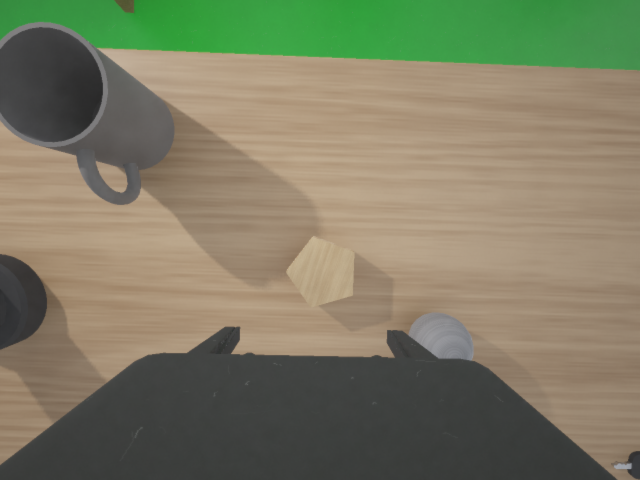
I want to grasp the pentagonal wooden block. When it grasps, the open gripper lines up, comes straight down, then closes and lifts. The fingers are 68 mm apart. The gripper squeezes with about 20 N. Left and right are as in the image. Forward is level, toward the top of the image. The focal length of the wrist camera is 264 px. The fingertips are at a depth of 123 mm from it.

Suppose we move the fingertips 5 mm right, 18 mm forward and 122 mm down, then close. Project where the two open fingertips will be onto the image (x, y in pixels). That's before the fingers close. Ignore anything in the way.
(284, 257) and (357, 259)

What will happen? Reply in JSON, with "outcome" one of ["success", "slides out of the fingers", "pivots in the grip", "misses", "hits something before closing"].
{"outcome": "success"}

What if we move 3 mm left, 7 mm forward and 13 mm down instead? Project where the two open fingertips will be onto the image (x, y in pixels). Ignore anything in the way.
(242, 309) and (374, 312)

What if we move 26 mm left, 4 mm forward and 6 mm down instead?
(189, 320) and (329, 323)
